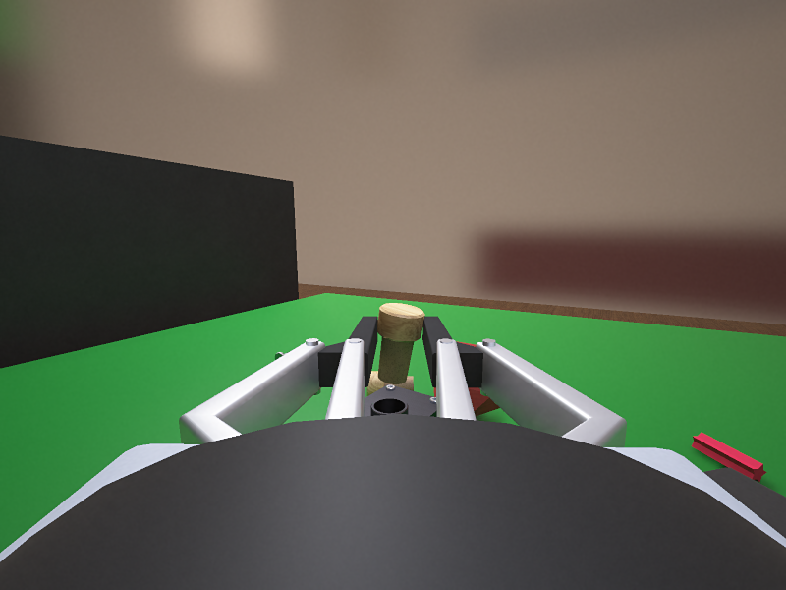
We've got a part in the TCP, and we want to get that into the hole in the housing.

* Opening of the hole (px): (389, 405)
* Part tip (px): (392, 377)
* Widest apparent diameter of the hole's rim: 31 px
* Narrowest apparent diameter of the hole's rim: 15 px
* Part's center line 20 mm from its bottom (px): (397, 340)
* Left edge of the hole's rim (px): (373, 405)
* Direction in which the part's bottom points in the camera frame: [-0.14, 0.96, 0.23]
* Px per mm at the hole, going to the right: 1.9
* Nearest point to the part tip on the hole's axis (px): (389, 375)
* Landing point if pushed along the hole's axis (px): (392, 407)
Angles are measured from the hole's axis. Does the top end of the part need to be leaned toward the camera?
No
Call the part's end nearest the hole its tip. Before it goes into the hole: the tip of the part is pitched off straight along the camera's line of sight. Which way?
Away from the lens
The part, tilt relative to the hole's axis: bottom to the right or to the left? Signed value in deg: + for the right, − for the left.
-8
